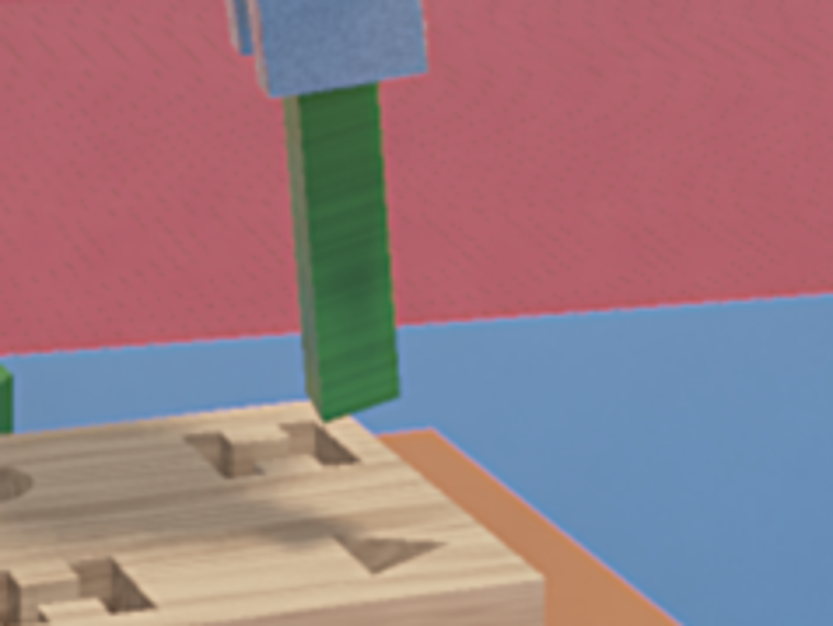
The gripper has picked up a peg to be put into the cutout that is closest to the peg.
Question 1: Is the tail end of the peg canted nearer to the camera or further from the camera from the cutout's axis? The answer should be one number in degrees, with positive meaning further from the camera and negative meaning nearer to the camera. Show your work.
If it were straight, the peg would be seen about 72° from end-on
It's seen about 70° from end-on
Its tail end leans 72 - 70 = 2° nearer to the camera, so its leading end points further from the camera
Final answer: -2
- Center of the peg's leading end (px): x=343, y=405
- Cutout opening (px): x=384, y=550
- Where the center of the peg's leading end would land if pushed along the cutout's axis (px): x=342, y=549
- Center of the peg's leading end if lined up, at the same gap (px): x=385, y=406
